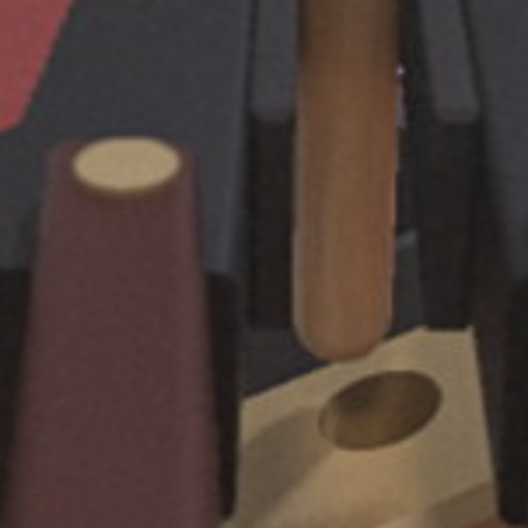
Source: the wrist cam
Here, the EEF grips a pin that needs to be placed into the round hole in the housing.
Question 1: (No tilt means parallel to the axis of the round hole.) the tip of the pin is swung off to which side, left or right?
left
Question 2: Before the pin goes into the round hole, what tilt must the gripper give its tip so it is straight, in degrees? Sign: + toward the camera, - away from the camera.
+3°
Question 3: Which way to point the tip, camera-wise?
Toward the camera.
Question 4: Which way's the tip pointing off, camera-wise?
Away from the camera.
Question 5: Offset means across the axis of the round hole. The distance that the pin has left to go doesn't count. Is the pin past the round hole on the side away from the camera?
Yes
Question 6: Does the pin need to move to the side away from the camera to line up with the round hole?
No
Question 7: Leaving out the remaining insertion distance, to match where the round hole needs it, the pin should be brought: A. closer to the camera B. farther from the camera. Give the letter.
A
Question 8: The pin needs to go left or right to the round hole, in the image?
Right
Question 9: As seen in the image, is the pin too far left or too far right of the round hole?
Too far left
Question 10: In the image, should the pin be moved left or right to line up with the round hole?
Right
